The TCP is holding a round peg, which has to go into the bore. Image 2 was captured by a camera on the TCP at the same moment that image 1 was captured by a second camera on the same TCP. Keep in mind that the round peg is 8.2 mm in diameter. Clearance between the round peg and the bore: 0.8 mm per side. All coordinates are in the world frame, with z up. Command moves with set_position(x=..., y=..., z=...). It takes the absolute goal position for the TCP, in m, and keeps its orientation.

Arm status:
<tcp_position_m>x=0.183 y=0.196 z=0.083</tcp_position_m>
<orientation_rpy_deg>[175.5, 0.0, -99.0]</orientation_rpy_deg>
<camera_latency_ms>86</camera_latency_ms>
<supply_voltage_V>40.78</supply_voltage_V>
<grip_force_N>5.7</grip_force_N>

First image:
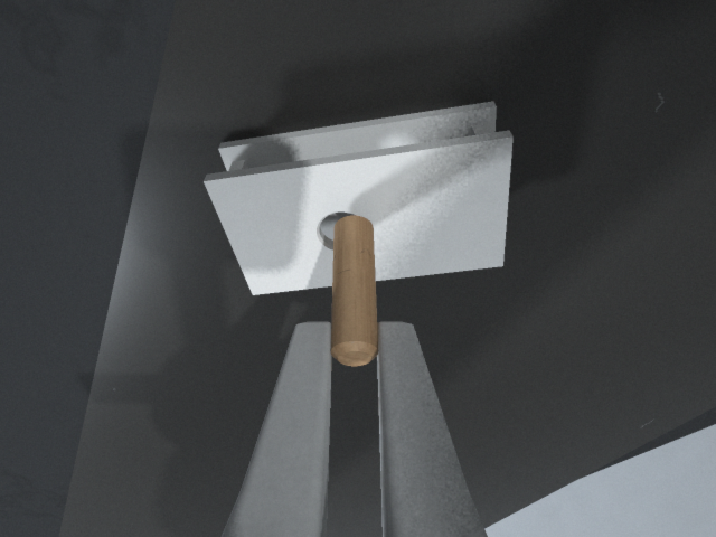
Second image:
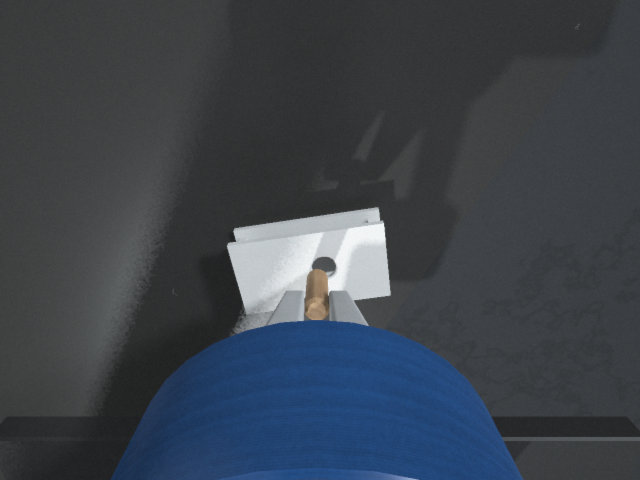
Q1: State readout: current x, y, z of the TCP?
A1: x=0.183 y=0.196 z=0.083

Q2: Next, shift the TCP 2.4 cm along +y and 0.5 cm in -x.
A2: set_position(x=0.178, y=0.220, z=0.083)
